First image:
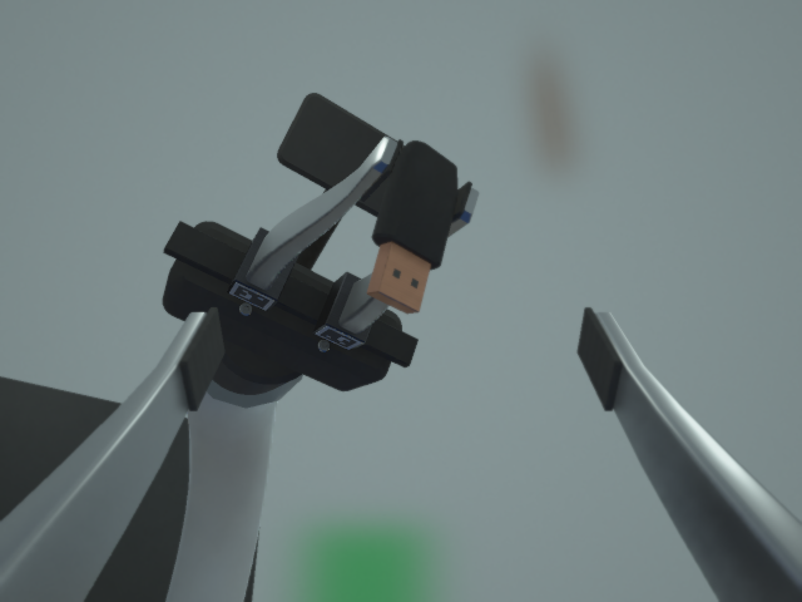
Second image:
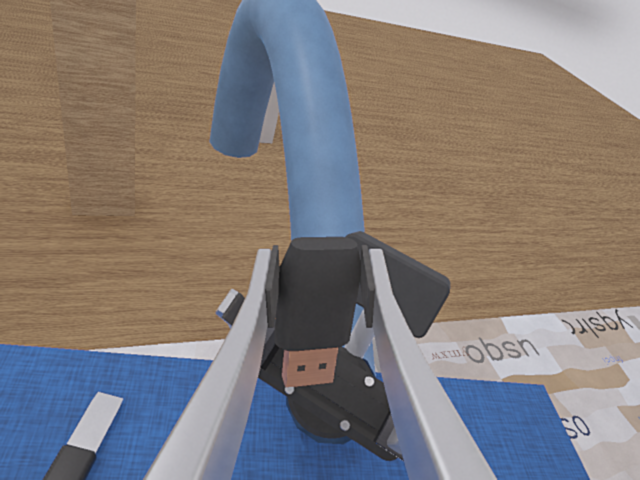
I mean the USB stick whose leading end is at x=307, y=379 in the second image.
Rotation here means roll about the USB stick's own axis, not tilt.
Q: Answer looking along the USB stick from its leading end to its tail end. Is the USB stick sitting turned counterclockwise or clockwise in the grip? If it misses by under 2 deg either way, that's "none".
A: clockwise
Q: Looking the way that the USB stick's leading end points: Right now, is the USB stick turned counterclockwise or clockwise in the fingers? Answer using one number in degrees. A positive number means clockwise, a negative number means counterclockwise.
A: -16
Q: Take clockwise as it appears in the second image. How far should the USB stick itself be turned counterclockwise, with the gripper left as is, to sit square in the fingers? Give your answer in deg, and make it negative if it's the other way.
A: -16
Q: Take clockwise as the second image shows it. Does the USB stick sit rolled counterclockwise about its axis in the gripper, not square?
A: yes
